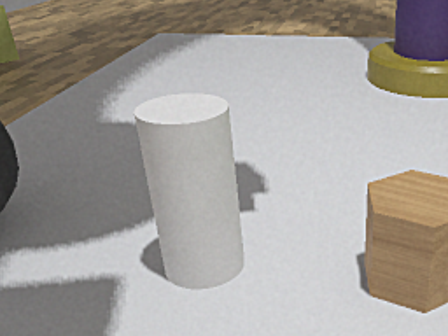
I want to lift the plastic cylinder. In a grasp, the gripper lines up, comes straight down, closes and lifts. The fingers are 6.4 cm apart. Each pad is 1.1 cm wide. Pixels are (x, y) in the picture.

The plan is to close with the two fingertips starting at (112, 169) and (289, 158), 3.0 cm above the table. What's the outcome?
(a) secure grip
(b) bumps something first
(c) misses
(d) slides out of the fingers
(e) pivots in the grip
c
